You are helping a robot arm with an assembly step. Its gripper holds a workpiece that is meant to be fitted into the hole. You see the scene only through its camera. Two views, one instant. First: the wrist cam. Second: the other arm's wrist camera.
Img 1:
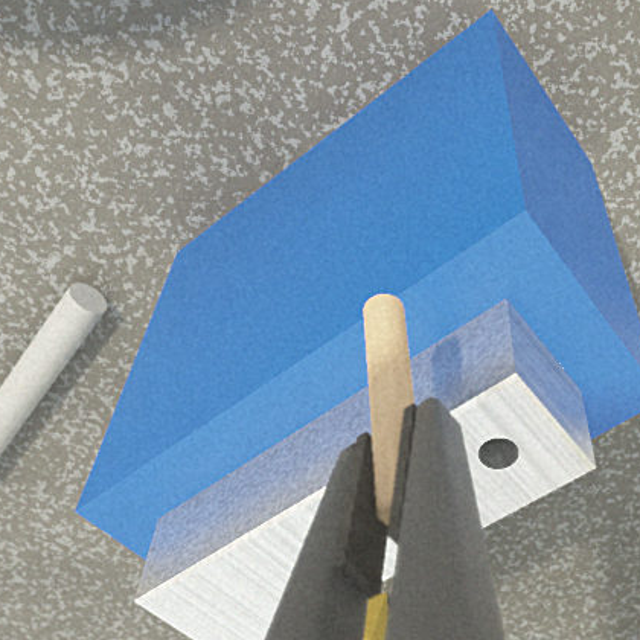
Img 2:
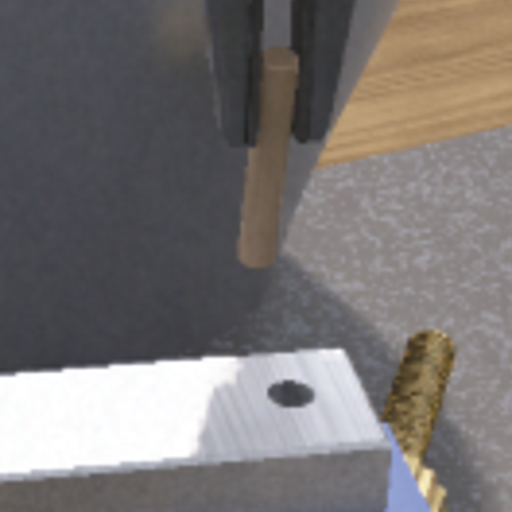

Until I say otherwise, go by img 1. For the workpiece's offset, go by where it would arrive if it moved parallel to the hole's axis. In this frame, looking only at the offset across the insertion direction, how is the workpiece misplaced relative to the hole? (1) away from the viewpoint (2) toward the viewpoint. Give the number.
2
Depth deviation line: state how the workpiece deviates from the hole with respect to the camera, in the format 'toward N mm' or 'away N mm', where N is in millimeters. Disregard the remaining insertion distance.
toward 20.3 mm
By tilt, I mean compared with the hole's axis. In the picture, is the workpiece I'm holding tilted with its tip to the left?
Yes
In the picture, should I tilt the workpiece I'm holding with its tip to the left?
No
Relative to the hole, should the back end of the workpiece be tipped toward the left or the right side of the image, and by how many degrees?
Toward the left side, 4.7 degrees
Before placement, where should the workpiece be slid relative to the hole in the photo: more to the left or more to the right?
It should be slid more to the right.
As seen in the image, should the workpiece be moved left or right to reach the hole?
Right
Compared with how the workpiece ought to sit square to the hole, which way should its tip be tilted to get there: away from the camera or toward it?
Away from the camera
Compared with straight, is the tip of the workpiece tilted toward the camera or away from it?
The tip is tilted 6.9° toward the camera.
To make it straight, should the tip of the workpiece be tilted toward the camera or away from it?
The tip should be tilted 6.9° away from the camera.
